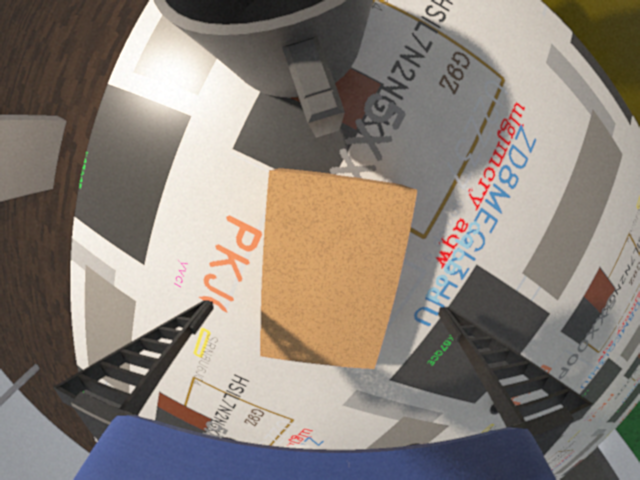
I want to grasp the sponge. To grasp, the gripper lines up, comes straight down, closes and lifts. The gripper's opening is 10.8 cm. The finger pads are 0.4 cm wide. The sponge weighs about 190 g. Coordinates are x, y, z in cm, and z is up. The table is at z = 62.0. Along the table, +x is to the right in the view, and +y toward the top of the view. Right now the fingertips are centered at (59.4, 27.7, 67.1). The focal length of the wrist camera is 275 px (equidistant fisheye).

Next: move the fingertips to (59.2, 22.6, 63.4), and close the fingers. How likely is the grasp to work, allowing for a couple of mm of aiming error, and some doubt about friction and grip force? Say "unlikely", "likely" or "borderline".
borderline
